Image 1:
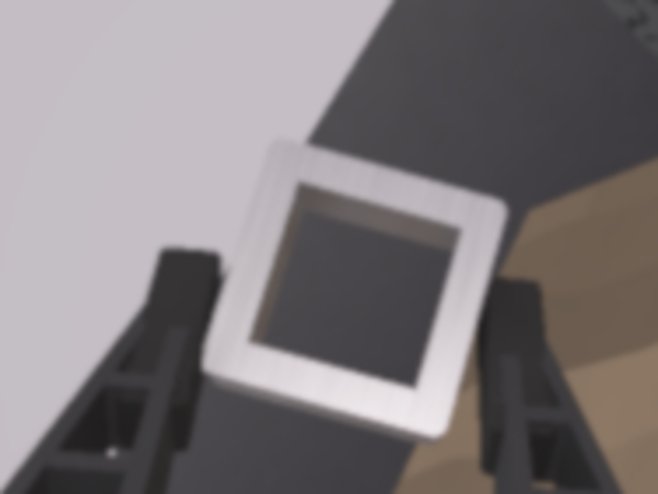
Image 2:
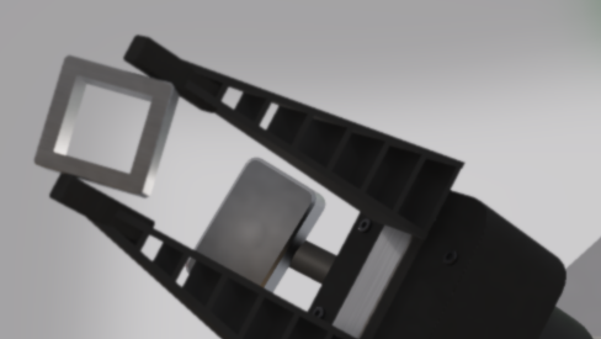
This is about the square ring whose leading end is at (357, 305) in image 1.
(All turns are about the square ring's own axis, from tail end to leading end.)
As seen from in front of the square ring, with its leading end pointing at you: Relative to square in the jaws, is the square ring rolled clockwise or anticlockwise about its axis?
anticlockwise

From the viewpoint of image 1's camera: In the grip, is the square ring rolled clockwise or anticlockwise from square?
clockwise
